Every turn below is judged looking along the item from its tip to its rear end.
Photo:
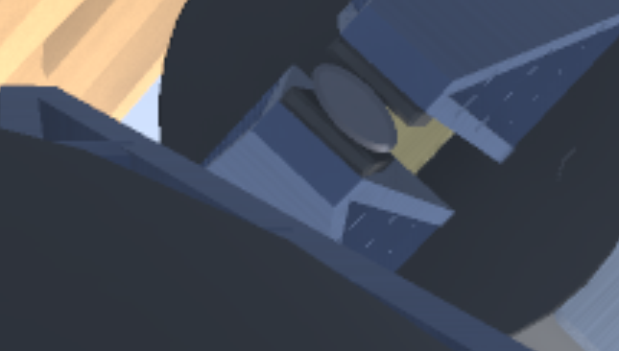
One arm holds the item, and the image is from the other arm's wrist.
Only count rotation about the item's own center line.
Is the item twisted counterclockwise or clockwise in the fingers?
clockwise
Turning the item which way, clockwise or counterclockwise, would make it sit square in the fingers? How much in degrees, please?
counterclockwise, 4.0°
